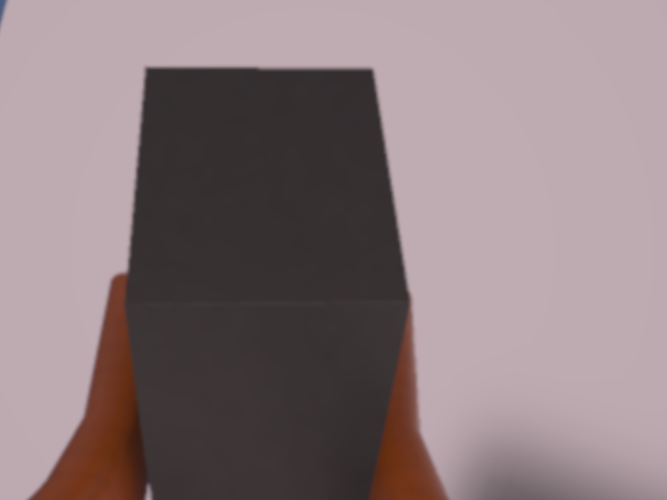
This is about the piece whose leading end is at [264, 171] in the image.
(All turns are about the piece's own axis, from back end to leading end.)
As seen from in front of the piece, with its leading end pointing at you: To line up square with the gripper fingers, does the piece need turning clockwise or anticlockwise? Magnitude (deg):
clockwise, 4°

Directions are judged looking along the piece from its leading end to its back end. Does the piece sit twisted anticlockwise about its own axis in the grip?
yes

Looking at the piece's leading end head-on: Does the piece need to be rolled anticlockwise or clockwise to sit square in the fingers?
clockwise

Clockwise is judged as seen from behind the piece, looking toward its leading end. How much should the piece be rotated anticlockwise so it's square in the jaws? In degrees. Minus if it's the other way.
4
